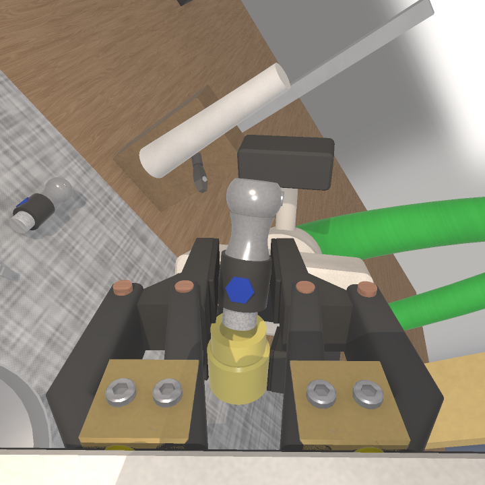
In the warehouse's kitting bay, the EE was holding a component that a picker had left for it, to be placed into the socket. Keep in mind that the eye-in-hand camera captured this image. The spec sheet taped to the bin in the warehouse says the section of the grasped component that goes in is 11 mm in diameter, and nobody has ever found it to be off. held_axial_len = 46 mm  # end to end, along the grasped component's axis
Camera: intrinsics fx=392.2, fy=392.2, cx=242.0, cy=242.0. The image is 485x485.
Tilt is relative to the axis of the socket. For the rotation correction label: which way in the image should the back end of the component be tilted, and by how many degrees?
Left, 7°
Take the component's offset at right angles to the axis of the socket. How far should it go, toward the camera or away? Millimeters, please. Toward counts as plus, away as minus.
-2.5 mm
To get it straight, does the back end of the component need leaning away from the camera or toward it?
Toward the camera
